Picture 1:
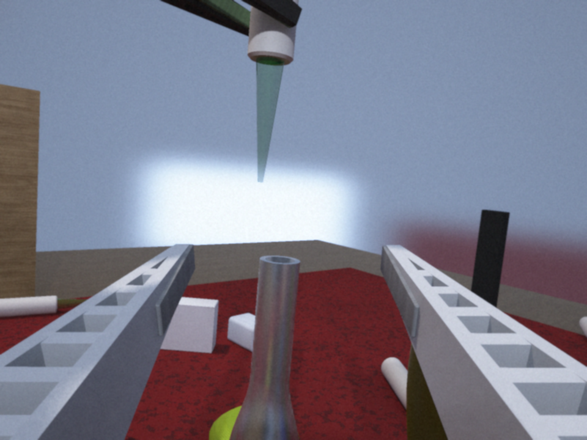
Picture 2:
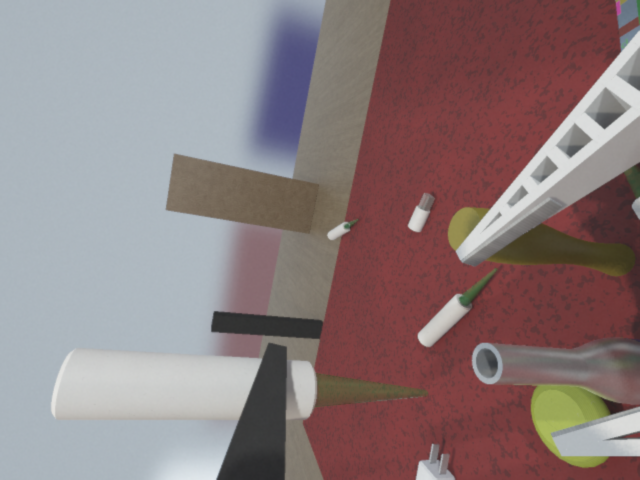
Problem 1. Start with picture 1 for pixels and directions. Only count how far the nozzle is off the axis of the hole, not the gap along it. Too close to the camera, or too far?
Too far.

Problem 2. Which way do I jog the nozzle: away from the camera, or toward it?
toward

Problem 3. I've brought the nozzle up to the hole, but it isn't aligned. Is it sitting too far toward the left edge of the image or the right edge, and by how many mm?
The left edge, 9.3 mm

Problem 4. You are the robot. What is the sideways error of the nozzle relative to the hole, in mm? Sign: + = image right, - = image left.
-9.3 mm
